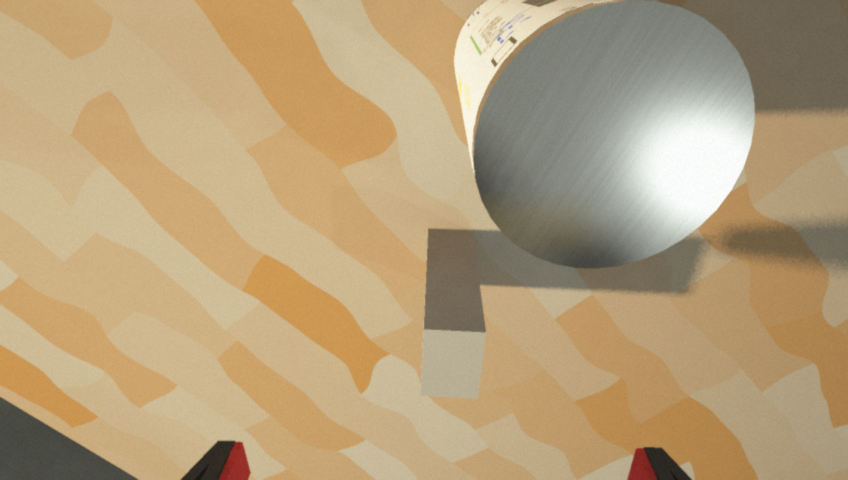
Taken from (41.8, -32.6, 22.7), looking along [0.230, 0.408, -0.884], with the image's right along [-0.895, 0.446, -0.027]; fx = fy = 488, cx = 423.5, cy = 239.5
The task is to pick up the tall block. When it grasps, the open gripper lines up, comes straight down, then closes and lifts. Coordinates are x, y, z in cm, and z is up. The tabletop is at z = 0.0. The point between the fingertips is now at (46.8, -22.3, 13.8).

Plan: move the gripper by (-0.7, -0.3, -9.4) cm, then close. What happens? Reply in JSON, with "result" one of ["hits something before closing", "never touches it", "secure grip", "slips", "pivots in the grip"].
{"result": "secure grip"}
